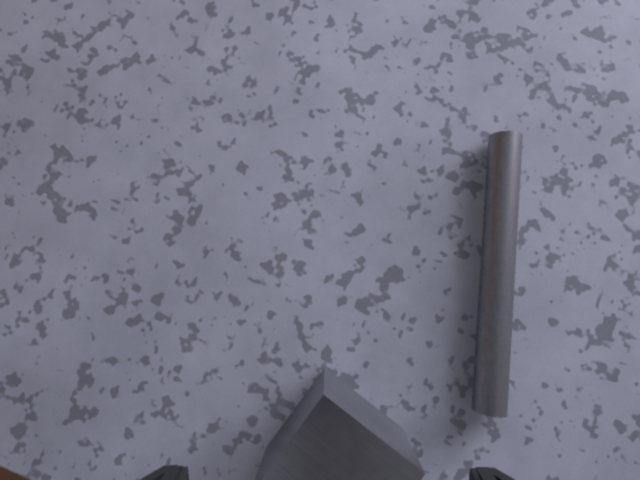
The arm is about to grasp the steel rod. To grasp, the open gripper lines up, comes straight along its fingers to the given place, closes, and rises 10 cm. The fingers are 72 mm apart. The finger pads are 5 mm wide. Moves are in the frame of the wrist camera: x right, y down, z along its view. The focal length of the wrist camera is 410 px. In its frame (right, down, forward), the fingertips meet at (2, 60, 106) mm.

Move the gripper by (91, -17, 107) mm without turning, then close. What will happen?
It's held firmly, and lifts cleanly.
